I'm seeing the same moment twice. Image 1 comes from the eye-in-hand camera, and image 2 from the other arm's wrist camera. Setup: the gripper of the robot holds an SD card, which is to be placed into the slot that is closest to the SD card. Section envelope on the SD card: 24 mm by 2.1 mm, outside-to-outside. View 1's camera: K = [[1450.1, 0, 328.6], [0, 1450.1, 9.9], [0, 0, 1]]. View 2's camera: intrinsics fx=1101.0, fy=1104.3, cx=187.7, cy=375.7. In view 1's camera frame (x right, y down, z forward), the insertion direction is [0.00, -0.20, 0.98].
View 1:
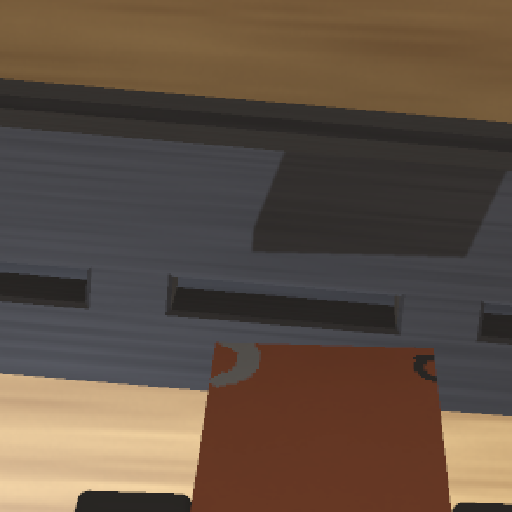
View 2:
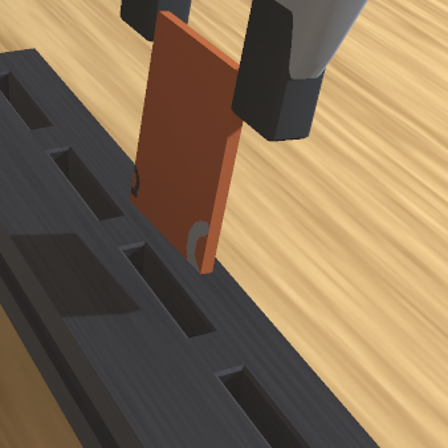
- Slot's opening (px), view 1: [285, 304]
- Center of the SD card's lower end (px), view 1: [324, 352]
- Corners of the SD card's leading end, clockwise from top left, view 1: [215, 341], [433, 347], [432, 363], [215, 357]
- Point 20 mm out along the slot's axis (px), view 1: [278, 384]
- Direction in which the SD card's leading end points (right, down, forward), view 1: [0.01, -0.33, 0.94]
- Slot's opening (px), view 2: [165, 286]
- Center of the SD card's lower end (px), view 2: [168, 235]
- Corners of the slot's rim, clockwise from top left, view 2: [121, 247], [144, 243], [212, 329], [188, 335]
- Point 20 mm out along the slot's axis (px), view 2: [170, 176]
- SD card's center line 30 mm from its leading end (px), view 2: [200, 54]
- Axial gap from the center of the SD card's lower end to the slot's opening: 6 mm
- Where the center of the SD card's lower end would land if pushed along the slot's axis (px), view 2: [167, 267]
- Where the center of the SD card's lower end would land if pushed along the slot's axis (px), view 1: [324, 329]

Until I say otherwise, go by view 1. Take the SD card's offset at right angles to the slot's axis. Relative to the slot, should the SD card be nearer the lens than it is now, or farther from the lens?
Nearer

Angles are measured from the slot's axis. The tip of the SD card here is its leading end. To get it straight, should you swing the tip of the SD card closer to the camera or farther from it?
farther

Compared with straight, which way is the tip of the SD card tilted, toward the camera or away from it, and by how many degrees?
Toward the camera, 7°

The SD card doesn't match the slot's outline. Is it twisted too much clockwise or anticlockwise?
anticlockwise

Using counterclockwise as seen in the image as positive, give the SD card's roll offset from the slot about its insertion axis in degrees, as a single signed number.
3

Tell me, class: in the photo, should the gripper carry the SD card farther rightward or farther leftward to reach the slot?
It should carry it farther leftward.

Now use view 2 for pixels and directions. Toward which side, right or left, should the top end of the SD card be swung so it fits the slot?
left
